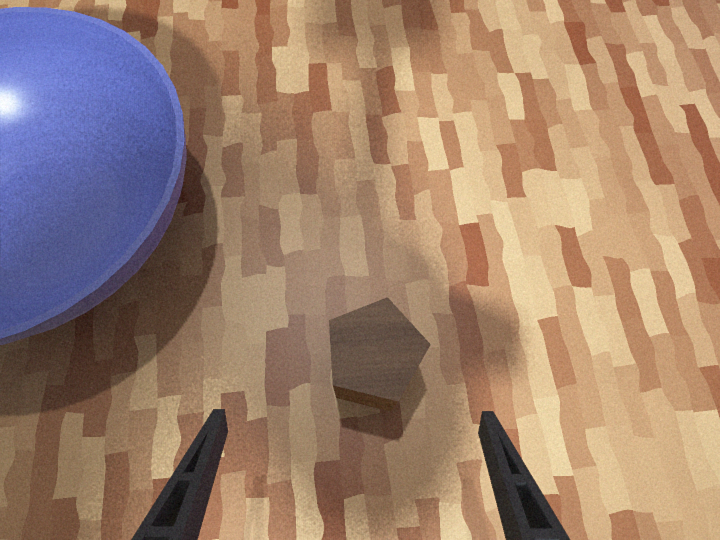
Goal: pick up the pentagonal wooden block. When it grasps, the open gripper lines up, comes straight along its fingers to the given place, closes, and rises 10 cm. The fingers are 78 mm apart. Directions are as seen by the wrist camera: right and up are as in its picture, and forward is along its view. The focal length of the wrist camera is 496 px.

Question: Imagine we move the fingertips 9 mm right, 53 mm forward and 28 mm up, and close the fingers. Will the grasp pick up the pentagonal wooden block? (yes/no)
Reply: yes
